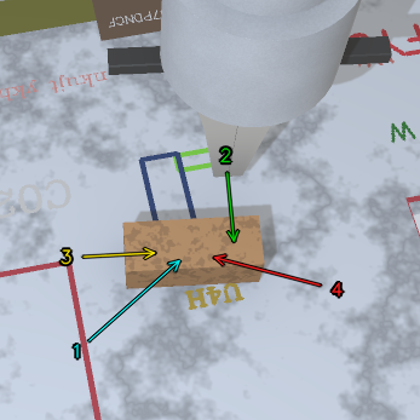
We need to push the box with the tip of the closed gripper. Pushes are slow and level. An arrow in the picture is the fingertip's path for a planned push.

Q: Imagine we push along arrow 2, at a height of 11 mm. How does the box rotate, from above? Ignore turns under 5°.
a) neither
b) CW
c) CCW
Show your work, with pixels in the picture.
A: The push goes from (227, 172) to (233, 240).
In the picture, it goes mostly down.
The center of mass is at (191, 252).
The push's line passes right of the center of mass.
Pushing down, right of the center of mass, turns it clockwise.
Answer: b
